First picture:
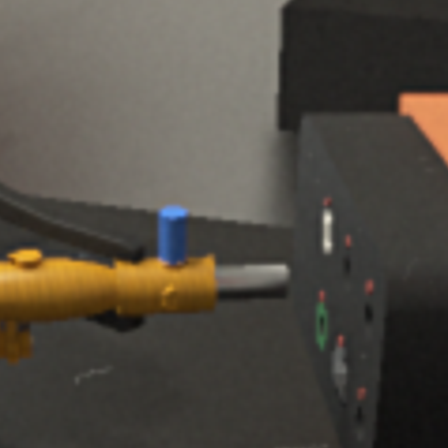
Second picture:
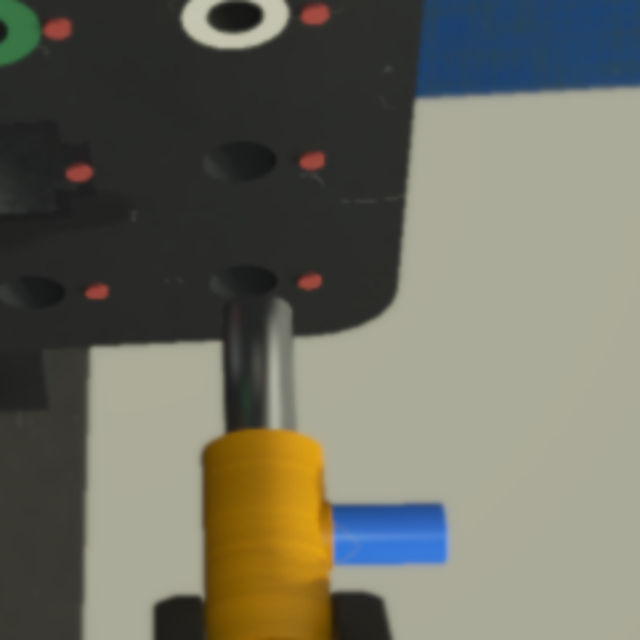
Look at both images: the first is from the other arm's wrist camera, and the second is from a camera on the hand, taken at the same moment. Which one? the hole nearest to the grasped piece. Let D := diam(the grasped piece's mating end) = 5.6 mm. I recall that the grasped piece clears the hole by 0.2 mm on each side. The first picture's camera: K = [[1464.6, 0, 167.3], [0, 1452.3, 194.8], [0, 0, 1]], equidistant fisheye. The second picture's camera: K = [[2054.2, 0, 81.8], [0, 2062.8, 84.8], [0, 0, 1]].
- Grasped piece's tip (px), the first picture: [285, 281]
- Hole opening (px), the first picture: [346, 273]
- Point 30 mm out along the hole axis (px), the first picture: [169, 275]
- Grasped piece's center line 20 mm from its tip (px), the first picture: [165, 286]
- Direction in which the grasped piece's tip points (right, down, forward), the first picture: [1.00, -0.04, 0.08]
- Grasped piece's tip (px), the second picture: [256, 310]
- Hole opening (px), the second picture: [239, 162]
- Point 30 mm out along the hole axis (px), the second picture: [262, 511]
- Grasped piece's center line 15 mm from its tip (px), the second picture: [263, 488]
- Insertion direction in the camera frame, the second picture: [-0.01, -0.82, 0.58]
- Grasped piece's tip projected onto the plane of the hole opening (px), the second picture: [248, 191]
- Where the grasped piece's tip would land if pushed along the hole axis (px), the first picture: [351, 280]
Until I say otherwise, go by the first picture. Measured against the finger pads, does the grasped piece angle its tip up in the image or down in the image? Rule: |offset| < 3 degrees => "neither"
neither
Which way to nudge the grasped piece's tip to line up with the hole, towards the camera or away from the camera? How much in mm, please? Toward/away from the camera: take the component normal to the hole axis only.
4.3 mm away
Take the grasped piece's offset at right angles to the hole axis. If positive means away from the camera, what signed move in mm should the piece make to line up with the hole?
+4.3 mm
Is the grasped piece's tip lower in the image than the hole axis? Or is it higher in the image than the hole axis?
Lower
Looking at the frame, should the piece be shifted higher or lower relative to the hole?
Higher
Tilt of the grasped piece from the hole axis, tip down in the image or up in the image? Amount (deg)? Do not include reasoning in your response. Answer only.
2 degrees up
